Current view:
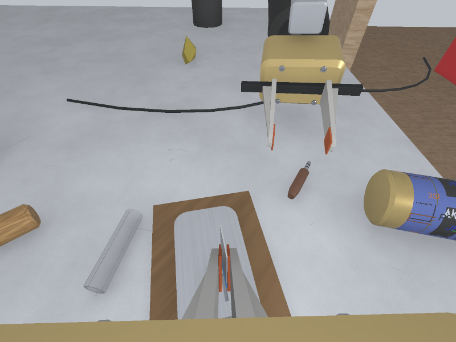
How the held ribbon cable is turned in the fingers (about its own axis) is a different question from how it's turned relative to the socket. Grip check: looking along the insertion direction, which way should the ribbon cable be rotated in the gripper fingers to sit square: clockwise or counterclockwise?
Clockwise
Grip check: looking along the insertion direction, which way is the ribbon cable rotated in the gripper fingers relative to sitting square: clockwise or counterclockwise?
Counterclockwise
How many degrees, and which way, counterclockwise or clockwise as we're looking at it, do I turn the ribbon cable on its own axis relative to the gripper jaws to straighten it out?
10.0 degrees clockwise
